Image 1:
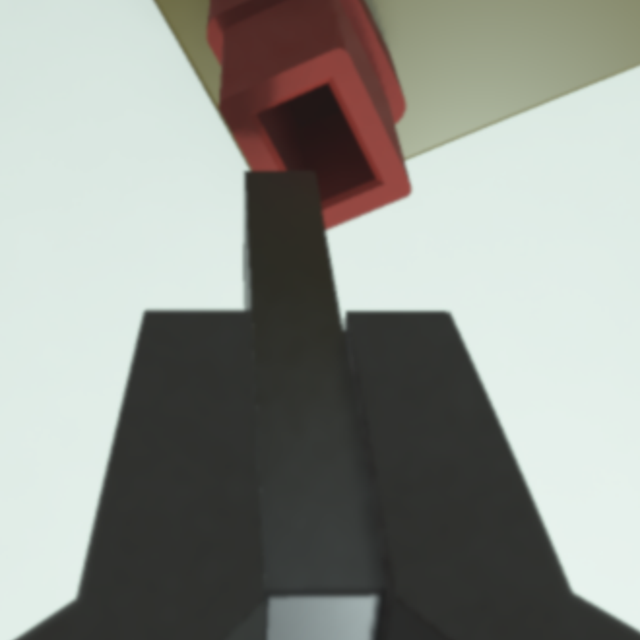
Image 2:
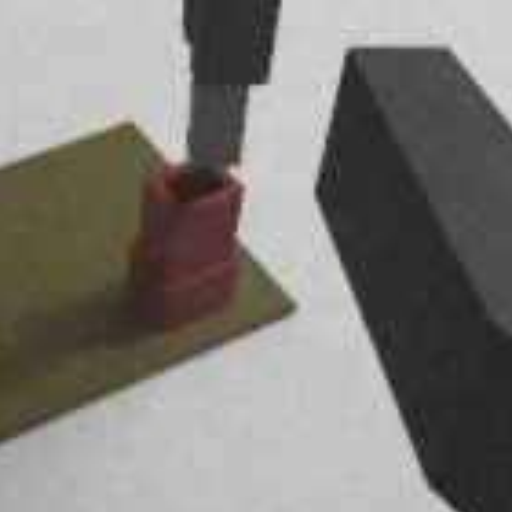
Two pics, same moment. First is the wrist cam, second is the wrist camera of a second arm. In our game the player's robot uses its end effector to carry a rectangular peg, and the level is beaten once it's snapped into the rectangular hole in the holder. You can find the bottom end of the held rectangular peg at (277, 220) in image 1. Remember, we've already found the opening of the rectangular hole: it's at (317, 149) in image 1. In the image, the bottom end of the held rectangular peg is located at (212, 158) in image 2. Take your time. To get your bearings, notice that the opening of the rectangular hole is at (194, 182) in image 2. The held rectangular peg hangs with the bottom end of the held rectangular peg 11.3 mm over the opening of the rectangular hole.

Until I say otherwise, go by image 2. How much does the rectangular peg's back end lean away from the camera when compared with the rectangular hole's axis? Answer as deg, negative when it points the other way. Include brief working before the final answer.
Leading end at (212, 158)
10 mm back along its center line: (216, 121)
If it were straight, that would be at (218, 122)
The difference has a component of 0.6 px further from the camera
At about 3.12 px/mm, that's 0.6 / 3.12 = 0.2 mm
Its back end leans asin(0.2 / 10) = 1° that way, so its leading end points nearer to the camera
So: 1

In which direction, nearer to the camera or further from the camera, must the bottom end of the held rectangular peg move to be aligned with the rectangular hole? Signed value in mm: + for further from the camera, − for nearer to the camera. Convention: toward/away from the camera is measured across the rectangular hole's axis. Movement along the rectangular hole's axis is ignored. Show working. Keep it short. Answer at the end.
Image 2: leading end at (212, 158), rectangular hole at (194, 182)
Image 1: leading end at (277, 220), rectangular hole at (317, 149)
Let g be the gap along the axis, d the offset away from image 2's camera, and s the offset to the right in image 2
s ≈ 3.1 mm
In image 2 it looks 5.7 mm out along the axis: 0.73 g + 0.69 d - 0.01 s = 5.7
In image 1 it looks -4.5 mm across the axis (right is positive): 0.93 d - 0.36 s = -4.5
Solving: g = 11.3 mm, d = -3.6 mm
So: 3.6

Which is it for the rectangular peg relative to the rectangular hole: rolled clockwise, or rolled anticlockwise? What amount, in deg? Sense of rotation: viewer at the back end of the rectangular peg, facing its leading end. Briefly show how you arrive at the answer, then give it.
Across its leading end, its midline runs from (187, 158) to (237, 157)
Matched to the rectangular hole, that would run from (191, 166) to (233, 150)
So it's rolled about 27° clockwise
So: 27 deg clockwise

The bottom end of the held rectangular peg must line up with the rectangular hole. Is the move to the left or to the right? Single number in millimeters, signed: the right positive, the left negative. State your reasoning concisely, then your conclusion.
Leading end at (212, 158), rectangular hole at (194, 182)
Gap along the axis ≈ 11.3 mm
Pushed straight in, it lands at (206, 196)
Its miss has a component of 14.3 px to the right
Scale that way ≈ 4.59 px/mm
Offset = 14.3 / 4.59 = 3.1 mm
So: -3.1

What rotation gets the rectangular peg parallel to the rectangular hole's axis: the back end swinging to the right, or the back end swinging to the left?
Right
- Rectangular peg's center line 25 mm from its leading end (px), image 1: (293, 371)
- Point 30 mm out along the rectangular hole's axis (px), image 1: (336, 310)
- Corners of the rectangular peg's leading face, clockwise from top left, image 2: (185, 148), (235, 147), (240, 168), (189, 169)
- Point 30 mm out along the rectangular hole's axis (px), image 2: (209, 77)
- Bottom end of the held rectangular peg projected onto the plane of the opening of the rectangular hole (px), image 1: (275, 168)

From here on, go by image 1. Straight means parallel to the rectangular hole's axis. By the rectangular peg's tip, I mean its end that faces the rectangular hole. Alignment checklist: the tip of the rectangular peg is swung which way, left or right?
left

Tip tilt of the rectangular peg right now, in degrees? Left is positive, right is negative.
+2°

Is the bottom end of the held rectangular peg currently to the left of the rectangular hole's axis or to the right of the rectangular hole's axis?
Left

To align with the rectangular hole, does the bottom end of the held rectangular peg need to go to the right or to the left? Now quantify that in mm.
4.4 mm right
